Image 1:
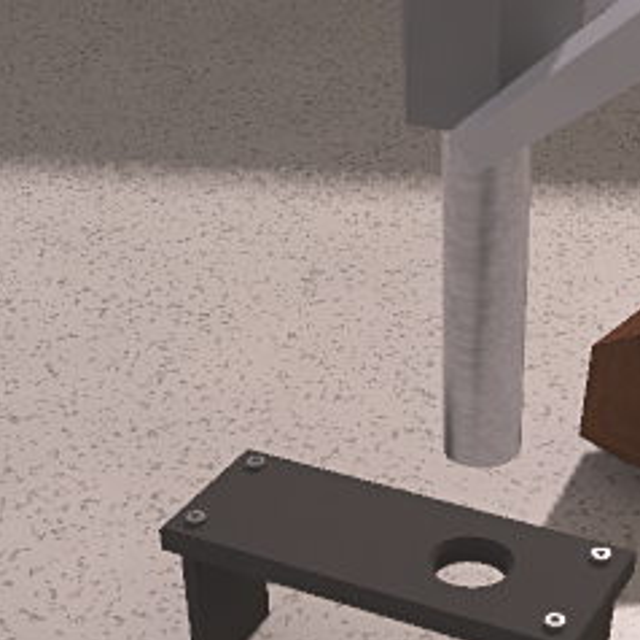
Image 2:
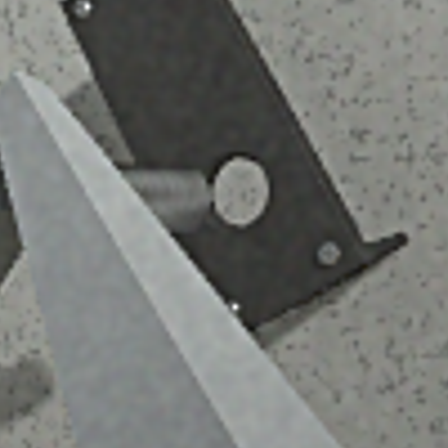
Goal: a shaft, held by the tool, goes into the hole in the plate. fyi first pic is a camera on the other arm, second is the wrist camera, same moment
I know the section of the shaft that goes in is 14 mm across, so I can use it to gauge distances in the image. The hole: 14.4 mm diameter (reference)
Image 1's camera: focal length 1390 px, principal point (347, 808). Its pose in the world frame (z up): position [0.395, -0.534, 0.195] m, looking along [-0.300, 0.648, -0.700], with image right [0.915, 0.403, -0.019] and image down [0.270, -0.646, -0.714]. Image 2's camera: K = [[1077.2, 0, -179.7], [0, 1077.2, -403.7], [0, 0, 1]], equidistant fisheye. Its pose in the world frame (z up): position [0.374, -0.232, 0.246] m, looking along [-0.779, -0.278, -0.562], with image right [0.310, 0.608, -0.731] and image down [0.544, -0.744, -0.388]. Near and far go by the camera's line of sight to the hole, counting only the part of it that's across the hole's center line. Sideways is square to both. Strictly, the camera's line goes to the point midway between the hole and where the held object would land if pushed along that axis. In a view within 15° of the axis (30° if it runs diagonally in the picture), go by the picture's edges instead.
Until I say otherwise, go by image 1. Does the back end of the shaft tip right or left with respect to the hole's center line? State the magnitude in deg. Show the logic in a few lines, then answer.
Leading end at (481, 447)
50 mm back along its center line: (486, 158)
If it were straight, that would be at (497, 158)
The difference has a component of 10.7 px left
At about 6.46 px/mm, that's 10.7 / 6.46 = 1.7 mm
Its back end leans asin(1.7 / 50) = 2° that way, so its leading end points right
So: left, 2°
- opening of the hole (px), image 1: (471, 561)
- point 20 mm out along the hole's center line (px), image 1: (475, 469)
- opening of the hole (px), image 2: (232, 192)
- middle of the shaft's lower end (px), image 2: (176, 201)
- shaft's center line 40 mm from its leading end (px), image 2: (43, 204)
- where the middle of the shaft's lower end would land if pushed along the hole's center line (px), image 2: (235, 195)
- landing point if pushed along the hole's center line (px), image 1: (475, 561)
